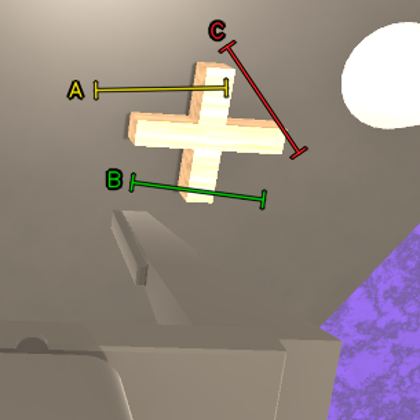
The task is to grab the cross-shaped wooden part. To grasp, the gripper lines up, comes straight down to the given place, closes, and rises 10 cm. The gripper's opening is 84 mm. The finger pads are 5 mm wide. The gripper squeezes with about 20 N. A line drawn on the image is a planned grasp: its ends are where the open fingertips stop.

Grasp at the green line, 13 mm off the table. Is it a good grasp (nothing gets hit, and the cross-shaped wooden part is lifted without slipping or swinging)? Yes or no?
Yes
